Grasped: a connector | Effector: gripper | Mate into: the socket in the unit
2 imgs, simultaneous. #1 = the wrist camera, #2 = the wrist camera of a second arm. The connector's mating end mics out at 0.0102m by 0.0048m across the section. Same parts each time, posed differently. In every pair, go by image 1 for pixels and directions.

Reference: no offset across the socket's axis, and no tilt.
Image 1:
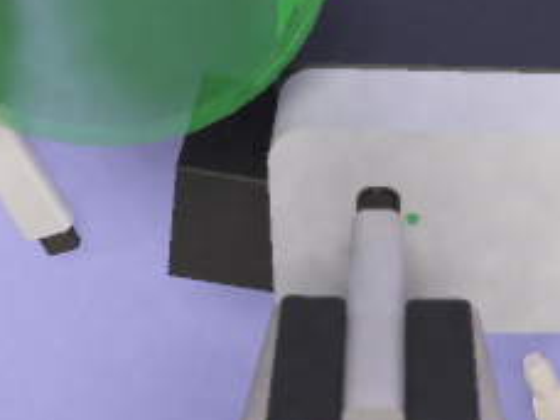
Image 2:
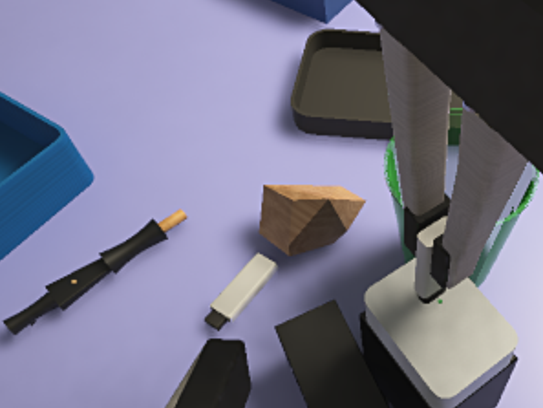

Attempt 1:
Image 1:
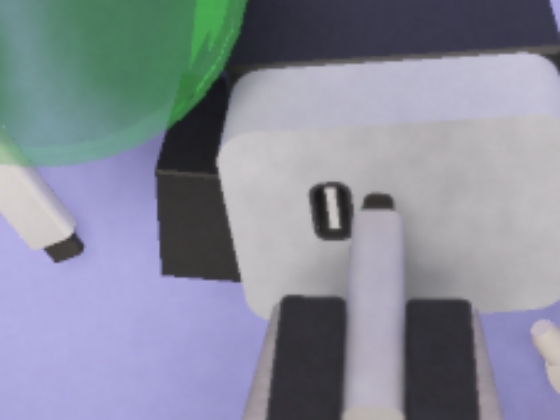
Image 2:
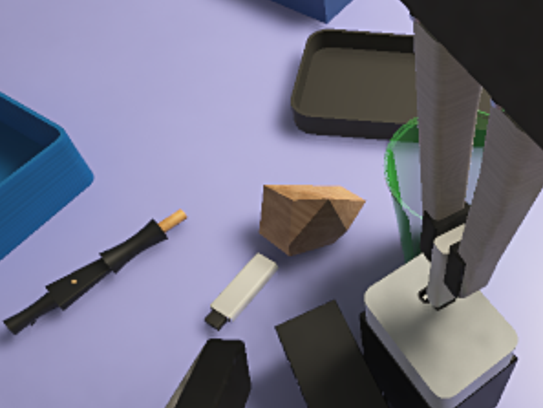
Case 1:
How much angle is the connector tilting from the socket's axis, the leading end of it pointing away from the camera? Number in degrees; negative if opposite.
1.9

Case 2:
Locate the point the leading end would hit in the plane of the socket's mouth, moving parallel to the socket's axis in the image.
(378, 207)

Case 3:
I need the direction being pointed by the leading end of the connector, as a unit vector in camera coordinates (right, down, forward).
[0.01, -0.47, 0.88]

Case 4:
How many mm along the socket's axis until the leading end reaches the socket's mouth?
2.6 mm

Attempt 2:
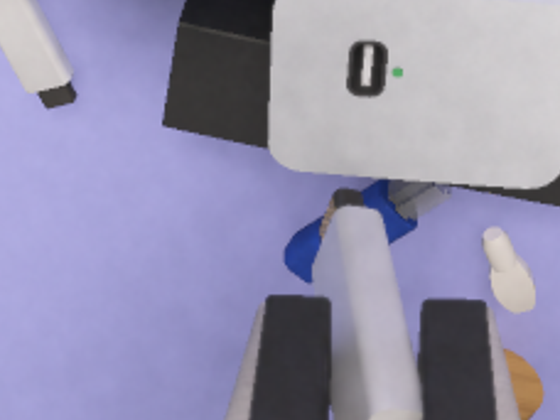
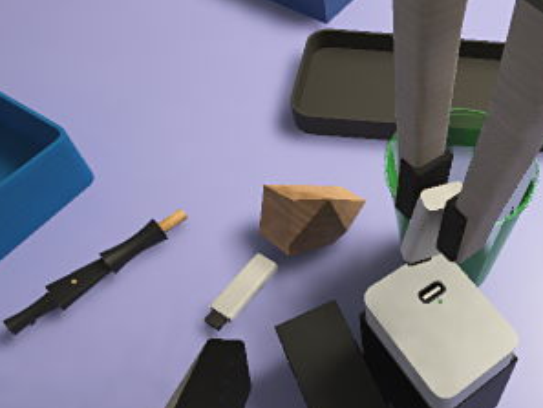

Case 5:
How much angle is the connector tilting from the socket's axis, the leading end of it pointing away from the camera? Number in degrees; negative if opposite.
3.4

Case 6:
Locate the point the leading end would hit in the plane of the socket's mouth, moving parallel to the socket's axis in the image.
(349, 96)

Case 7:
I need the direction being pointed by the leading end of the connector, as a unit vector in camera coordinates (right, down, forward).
[-0.15, -0.51, 0.85]

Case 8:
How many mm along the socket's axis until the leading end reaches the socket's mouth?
30.5 mm
